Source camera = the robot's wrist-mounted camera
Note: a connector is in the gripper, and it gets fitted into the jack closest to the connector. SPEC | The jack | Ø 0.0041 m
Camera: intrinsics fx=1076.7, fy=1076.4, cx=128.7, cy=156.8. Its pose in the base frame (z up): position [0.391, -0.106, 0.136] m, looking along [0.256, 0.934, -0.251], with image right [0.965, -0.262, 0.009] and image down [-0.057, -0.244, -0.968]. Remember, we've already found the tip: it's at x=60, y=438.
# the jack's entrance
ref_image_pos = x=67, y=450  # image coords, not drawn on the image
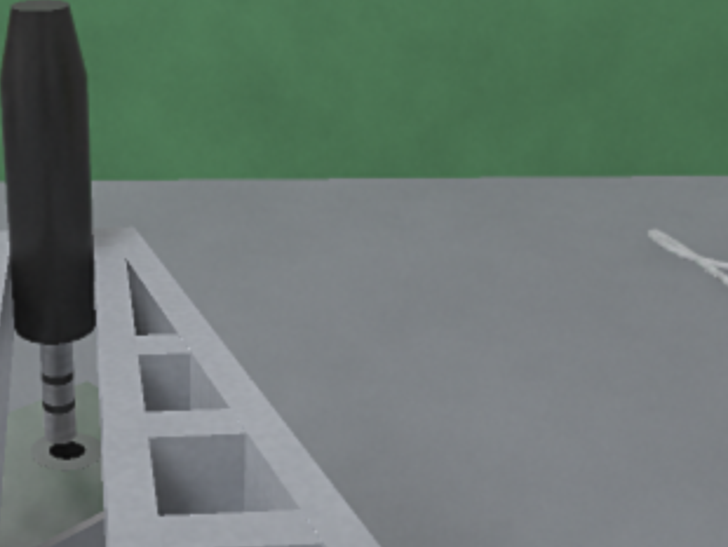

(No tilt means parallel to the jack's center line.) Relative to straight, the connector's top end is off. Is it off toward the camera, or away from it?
toward

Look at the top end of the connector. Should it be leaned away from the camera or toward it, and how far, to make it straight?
Away from the camera, 5 degrees
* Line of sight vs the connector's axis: 56°

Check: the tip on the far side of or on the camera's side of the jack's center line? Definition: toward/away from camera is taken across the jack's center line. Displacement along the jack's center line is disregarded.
Camera's side

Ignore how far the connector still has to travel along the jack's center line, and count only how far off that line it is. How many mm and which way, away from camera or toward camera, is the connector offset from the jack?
2 mm toward the camera.
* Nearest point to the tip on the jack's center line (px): x=67, y=429

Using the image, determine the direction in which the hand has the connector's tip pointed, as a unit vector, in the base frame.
[0.05, 0.07, -1.00]

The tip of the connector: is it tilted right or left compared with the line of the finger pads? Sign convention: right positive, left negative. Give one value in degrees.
0

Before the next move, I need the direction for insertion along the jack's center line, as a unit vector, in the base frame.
[0.00, 0.00, -1.00]

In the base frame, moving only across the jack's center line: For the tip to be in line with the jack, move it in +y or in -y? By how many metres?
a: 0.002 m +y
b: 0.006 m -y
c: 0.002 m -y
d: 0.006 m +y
a
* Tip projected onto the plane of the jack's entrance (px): x=60, y=460

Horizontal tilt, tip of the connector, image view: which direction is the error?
Right

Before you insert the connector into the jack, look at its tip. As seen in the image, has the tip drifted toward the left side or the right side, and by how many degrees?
The right side, 2 degrees
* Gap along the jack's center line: 0.003 m
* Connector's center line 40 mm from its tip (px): x=43, y=85
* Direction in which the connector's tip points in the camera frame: [0.02, 0.94, 0.33]
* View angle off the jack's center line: 60°
